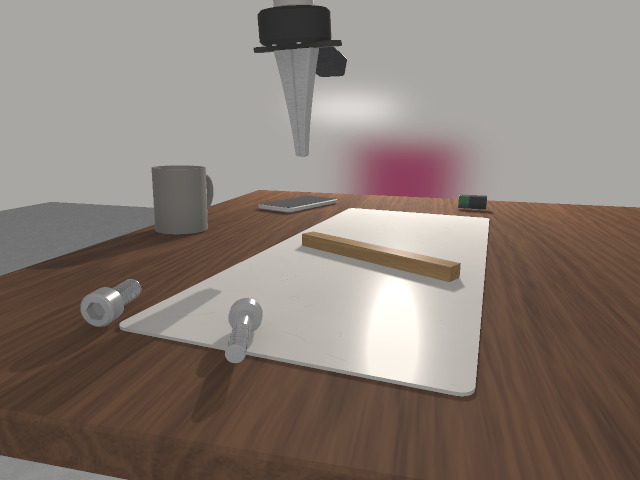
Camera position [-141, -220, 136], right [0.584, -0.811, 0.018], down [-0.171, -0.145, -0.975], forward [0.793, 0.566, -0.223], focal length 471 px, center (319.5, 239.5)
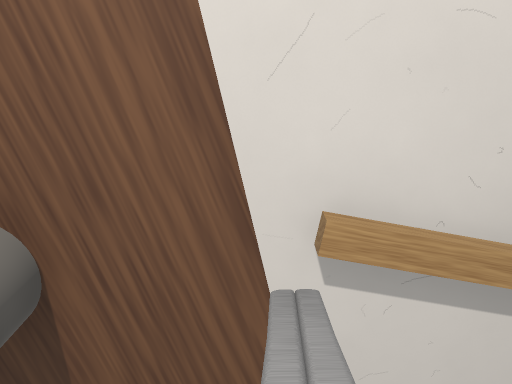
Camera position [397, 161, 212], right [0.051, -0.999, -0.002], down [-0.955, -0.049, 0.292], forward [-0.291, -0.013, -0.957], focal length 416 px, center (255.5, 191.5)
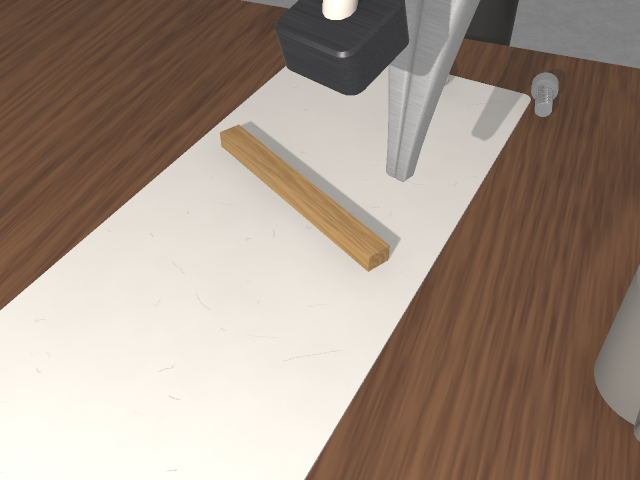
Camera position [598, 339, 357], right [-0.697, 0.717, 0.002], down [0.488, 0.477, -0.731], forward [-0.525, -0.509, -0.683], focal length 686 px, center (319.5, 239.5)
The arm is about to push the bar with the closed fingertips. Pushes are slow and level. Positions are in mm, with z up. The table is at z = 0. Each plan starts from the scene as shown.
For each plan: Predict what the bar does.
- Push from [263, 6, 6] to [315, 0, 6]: It slides, and turns counterclockwise by about 20° (seen from above).
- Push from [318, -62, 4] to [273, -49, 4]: It slides, and turns clockwise by about 15° (seen from above).
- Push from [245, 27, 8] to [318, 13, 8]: It slides, and turns counterclockwise by about 15° (seen from above).
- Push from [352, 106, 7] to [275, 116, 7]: It slides, and turns counterclockwise by about 25° (seen from above).
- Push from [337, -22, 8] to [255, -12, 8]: It slides, and turns clockwise by about 30° (seen from above).
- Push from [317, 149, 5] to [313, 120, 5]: It slides along with almost no turn.
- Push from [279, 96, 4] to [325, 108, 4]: It slides, and turns clockwise by about 15° (seen from above).
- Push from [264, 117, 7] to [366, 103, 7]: It slides, and turns clockwise by about 30° (seen from above).
